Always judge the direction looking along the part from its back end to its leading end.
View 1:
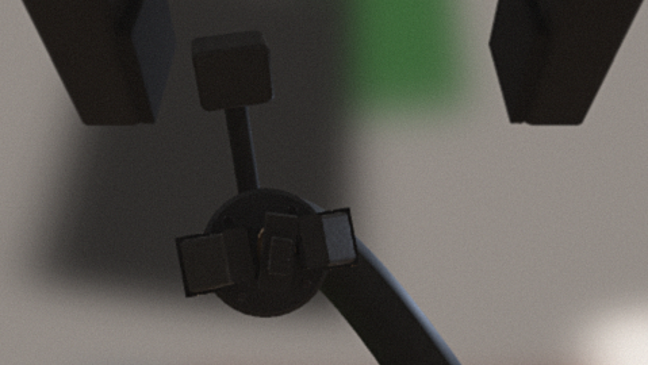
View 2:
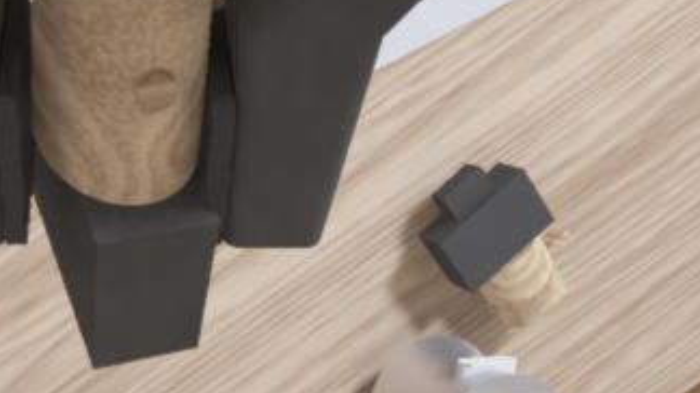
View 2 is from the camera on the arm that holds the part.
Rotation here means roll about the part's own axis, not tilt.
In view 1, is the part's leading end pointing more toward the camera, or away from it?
Toward
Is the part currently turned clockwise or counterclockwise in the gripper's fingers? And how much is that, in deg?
16° counterclockwise
